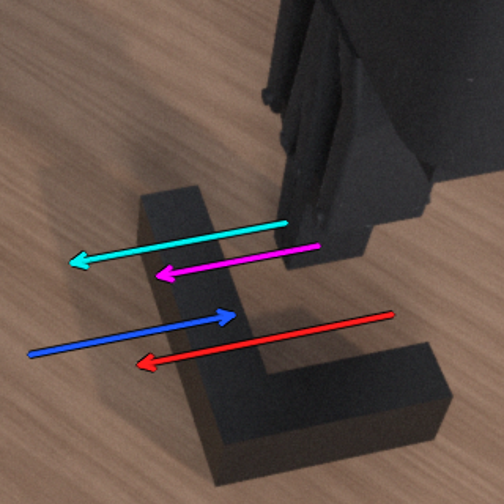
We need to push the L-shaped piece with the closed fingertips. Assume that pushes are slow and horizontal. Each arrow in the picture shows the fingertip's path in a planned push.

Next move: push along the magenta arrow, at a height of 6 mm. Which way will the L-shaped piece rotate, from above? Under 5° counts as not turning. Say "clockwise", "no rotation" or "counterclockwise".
counterclockwise
